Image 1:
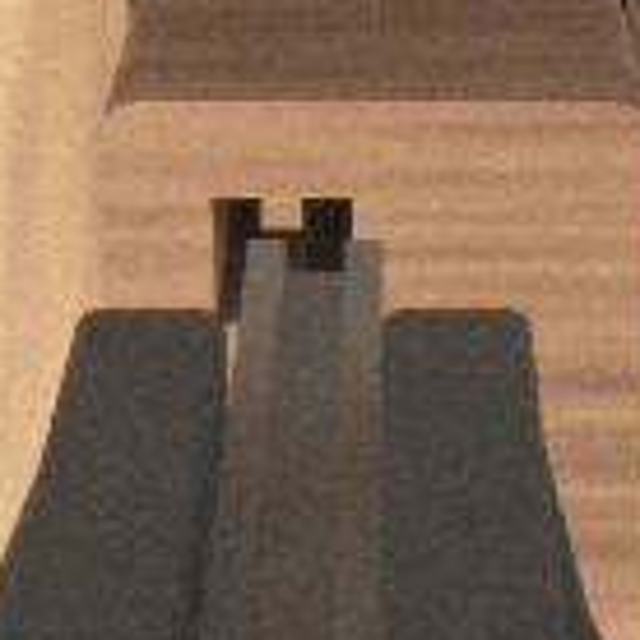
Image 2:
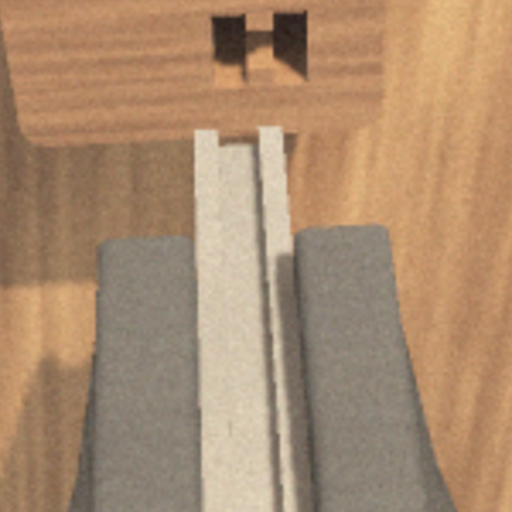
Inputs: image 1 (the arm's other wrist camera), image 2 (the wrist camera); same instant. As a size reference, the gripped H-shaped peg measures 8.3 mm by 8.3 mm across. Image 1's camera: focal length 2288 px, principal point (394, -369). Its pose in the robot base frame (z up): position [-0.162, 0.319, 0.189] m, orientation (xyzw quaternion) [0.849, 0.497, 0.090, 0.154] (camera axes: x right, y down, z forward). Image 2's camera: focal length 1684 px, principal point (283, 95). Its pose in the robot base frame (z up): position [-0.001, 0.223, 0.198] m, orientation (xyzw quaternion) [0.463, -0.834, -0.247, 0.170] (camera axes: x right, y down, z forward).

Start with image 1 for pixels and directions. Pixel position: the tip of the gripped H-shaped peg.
(316, 296)
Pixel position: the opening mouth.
(282, 261)
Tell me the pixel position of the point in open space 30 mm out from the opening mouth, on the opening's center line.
(257, 524)
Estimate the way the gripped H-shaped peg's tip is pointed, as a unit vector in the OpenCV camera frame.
[0.00, -0.24, 0.97]
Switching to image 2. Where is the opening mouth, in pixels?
(260, 49)
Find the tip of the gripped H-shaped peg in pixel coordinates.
(239, 158)
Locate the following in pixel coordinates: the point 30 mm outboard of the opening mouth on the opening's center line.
(276, 278)
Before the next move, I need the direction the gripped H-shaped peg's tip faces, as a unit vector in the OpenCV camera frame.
[-0.06, -0.66, 0.75]
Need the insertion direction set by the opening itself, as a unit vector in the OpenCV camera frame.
[-0.06, -0.68, 0.73]
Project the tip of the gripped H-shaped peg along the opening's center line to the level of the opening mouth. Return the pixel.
(235, 78)
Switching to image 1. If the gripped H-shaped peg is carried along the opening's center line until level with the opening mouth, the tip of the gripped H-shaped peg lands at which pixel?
(321, 212)
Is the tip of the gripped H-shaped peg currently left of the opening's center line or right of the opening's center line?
right
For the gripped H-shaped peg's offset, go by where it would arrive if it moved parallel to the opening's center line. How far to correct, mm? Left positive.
2.3 mm
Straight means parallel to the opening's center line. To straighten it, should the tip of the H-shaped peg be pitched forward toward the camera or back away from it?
The tip should be pitched back away from the camera.
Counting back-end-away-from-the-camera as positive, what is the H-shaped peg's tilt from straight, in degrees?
2 degrees
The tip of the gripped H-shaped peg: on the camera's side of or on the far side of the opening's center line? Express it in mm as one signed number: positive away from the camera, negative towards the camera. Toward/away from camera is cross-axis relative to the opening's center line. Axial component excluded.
-3.9
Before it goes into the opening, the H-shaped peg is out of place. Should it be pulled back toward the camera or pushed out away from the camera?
Pushed out
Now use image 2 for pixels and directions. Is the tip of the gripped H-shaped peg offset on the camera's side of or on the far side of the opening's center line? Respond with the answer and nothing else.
far side
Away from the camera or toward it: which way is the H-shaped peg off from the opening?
away
